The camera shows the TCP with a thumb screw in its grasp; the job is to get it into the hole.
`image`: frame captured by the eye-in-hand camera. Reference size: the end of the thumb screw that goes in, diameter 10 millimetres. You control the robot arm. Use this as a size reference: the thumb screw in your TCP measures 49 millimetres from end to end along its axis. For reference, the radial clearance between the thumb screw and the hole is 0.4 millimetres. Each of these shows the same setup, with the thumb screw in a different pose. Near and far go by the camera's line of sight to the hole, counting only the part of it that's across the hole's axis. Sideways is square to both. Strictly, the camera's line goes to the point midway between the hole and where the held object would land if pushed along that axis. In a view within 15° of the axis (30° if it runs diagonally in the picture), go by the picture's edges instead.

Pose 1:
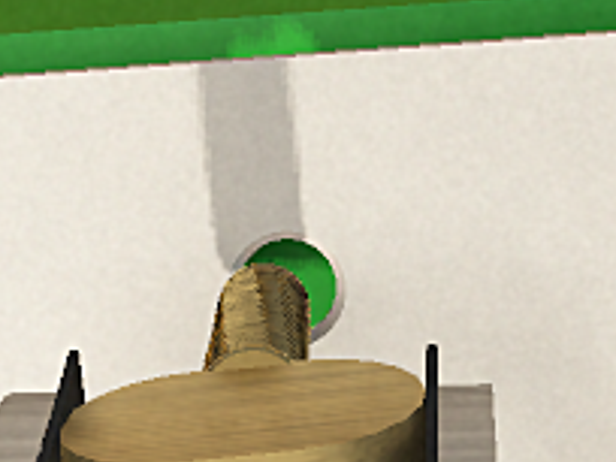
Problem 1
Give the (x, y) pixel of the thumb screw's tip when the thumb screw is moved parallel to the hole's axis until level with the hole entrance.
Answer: [268, 294]

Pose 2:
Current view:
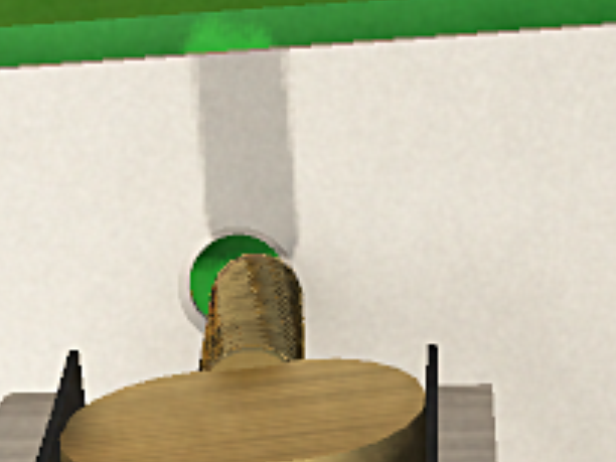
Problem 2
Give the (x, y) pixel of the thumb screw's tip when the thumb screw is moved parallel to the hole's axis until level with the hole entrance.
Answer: [261, 283]

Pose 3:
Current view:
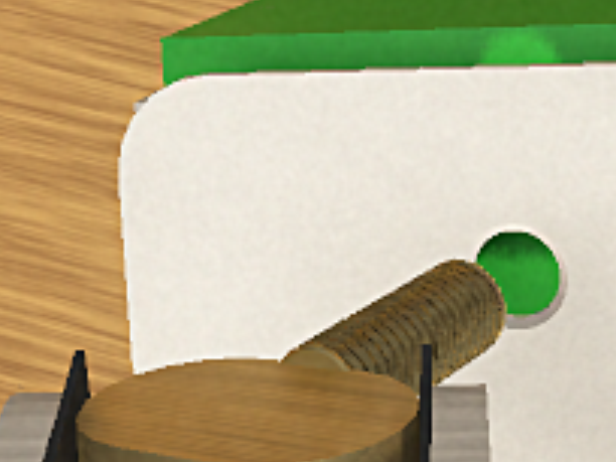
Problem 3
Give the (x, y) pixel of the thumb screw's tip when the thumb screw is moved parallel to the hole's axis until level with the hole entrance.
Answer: [520, 228]

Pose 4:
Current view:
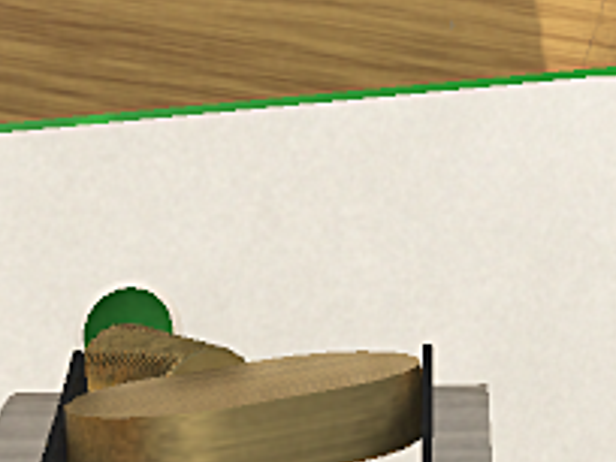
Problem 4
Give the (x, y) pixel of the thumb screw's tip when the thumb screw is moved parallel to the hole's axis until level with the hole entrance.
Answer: [111, 345]

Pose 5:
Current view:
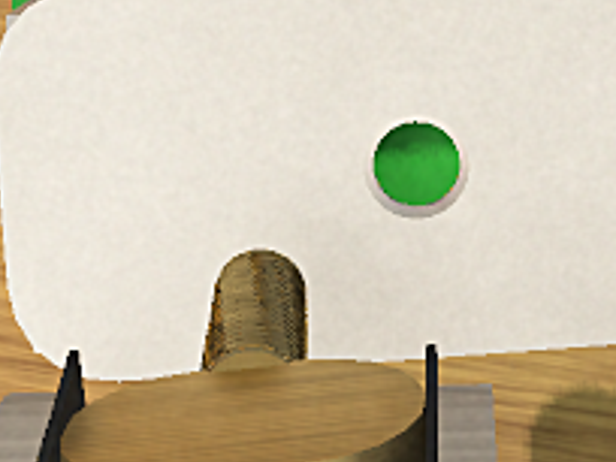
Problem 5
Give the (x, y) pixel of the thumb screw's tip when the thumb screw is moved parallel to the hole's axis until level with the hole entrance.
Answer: [285, 216]

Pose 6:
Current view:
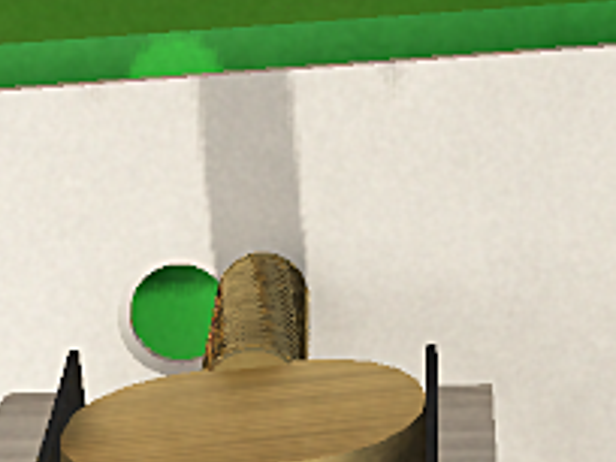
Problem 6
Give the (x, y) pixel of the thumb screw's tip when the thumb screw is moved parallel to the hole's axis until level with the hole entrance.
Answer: [263, 294]

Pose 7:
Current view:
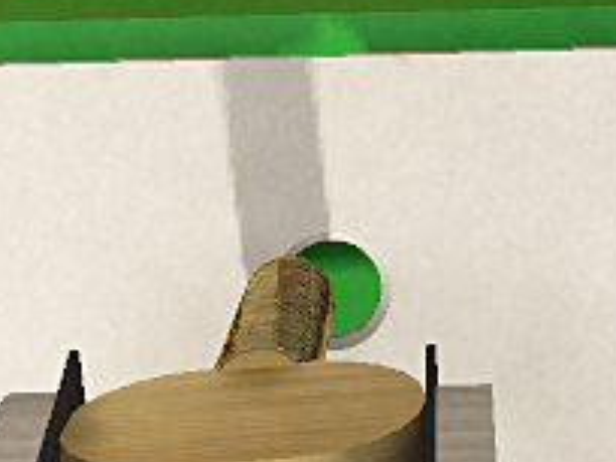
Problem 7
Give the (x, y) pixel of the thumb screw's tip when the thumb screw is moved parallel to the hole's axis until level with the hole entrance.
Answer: [292, 292]

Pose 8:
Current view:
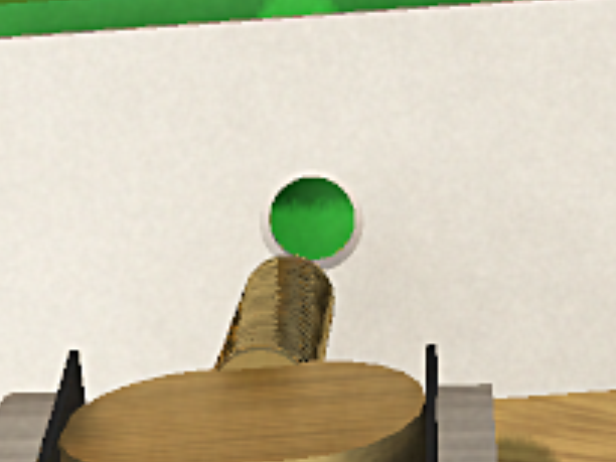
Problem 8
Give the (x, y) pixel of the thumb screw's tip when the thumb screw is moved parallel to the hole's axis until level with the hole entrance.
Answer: [311, 221]
